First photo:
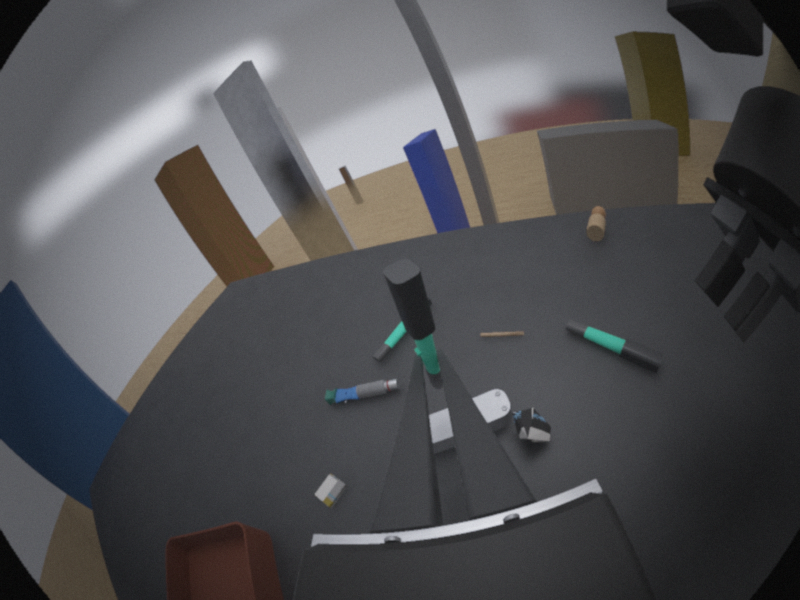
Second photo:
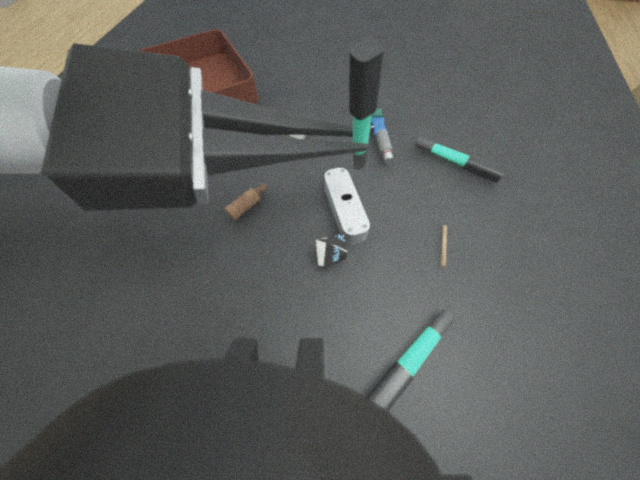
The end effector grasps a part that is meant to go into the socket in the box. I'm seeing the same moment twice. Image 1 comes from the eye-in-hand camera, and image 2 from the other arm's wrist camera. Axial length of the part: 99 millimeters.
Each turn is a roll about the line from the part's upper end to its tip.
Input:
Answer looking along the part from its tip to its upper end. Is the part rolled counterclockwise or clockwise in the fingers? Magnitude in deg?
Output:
24.0° clockwise
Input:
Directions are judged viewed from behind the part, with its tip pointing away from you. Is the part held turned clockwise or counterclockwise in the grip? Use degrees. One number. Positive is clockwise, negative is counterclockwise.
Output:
-24.0
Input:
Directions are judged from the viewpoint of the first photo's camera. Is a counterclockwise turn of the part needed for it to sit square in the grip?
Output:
No
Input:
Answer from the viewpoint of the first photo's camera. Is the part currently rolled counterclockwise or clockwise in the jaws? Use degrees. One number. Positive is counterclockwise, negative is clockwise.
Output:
24.0
